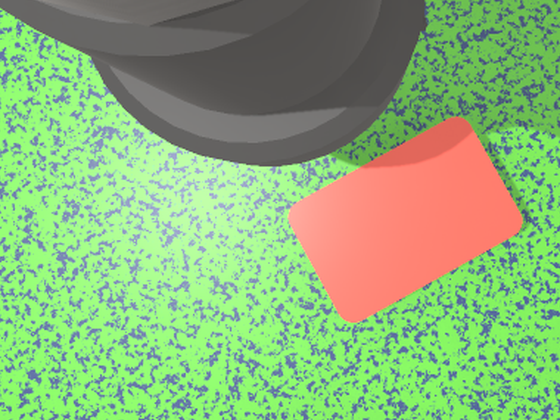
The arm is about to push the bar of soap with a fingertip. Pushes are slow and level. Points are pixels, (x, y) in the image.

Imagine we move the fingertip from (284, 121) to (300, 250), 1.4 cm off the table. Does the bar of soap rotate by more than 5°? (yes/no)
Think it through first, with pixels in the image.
In the image, it goes mostly down.
The center of mass is at (402, 217).
The push's line passes left of the center of mass.
Pushing down, left of the center of mass, turns it counterclockwise.
Answer: yes
